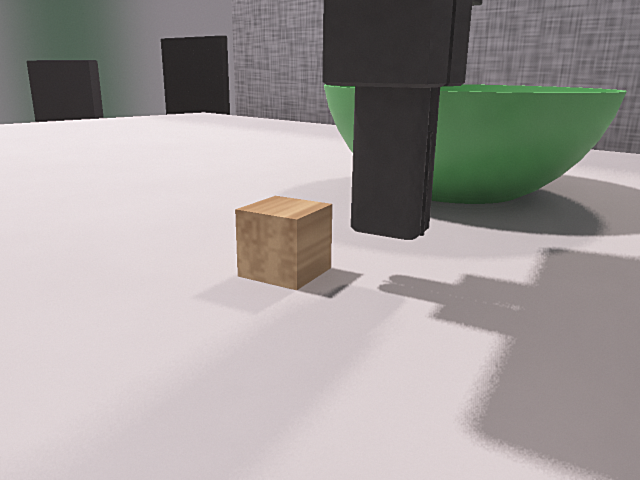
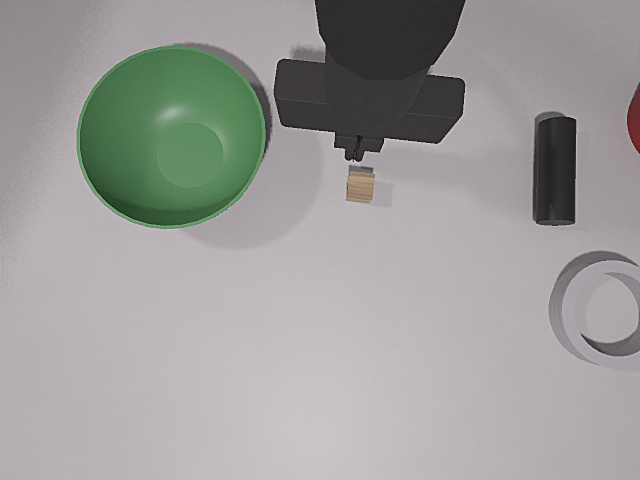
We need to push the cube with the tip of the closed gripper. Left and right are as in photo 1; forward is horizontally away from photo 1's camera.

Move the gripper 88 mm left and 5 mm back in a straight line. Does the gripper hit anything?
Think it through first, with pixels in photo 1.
Path of the gripper's tip: (389, 230) to (118, 231)
Height above the table: 18 mm to 18 mm
After 13 mm, a finger hits the cube at (325, 206).
Answer: Yes
